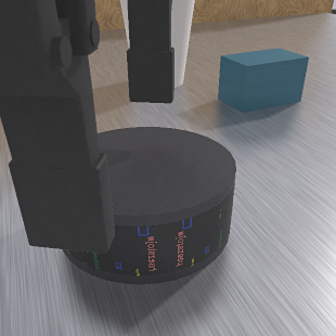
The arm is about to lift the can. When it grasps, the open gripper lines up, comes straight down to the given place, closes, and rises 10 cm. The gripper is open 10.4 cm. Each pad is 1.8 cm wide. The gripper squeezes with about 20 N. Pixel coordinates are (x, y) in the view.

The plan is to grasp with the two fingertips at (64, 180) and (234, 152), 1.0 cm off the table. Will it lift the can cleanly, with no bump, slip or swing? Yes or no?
No
